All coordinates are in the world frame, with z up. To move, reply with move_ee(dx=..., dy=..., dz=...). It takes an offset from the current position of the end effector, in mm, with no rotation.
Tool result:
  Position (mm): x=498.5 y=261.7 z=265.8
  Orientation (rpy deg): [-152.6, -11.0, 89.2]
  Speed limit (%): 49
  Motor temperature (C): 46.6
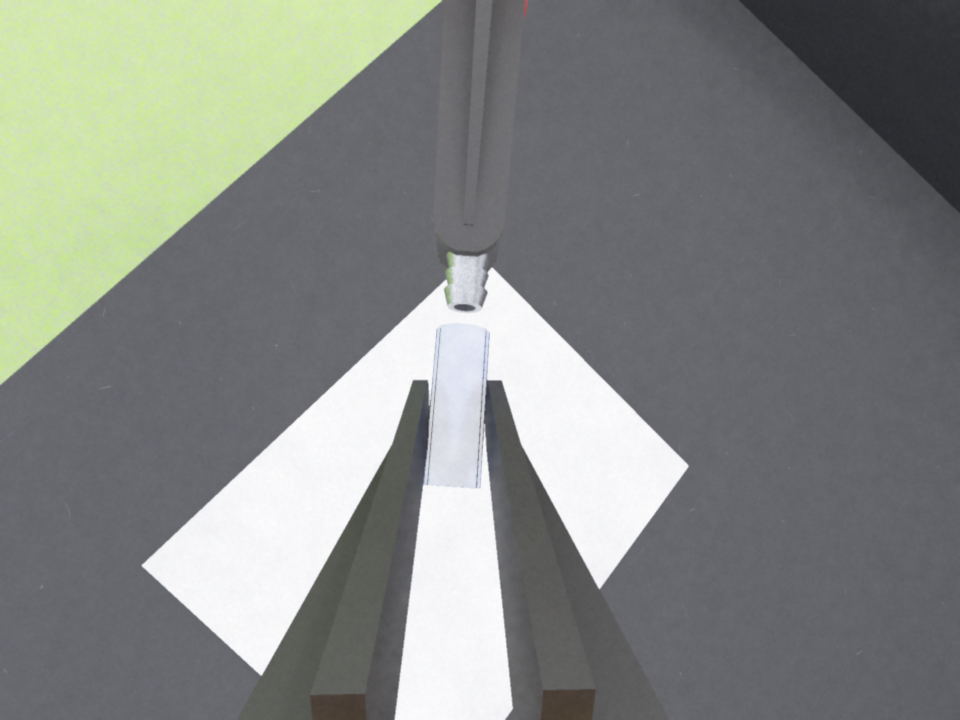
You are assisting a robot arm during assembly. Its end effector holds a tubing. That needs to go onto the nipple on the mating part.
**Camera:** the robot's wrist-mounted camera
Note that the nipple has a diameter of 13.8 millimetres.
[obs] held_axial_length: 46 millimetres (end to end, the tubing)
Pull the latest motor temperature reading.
46.6 C
